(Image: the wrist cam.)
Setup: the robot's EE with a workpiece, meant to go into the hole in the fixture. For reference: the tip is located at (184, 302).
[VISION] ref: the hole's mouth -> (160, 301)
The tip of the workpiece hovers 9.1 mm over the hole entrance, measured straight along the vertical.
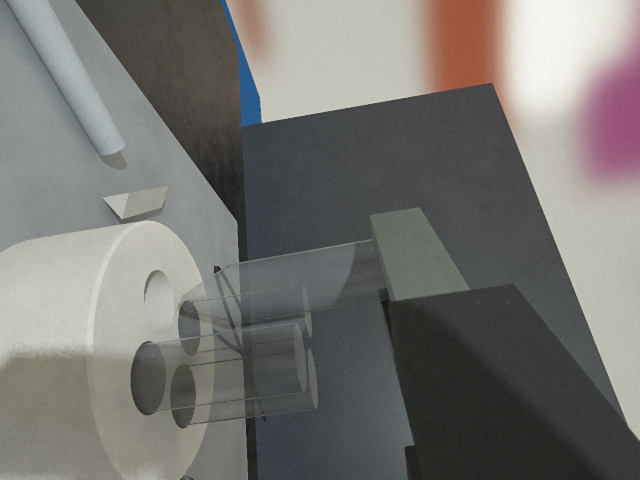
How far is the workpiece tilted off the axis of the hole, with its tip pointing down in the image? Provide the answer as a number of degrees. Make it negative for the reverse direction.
1

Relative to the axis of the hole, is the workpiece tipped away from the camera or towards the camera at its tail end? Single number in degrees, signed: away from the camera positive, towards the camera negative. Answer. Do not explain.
-3

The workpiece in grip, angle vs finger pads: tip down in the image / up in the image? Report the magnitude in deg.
down, 2°

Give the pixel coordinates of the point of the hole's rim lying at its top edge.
(157, 269)

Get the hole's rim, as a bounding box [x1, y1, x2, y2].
[144, 270, 174, 333]

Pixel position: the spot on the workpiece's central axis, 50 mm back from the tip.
(306, 281)

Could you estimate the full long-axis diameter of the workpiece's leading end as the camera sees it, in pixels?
15 px

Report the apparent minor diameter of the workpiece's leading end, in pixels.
7 px

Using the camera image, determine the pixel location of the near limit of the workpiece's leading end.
(181, 302)

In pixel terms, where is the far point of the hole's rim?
(173, 299)

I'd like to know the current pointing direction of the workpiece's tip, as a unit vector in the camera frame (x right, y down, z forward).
[-0.98, 0.18, 0.10]

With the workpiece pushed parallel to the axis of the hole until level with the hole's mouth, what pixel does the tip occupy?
(162, 305)

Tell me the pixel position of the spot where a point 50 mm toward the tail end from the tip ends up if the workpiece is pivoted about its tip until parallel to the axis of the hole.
(307, 283)
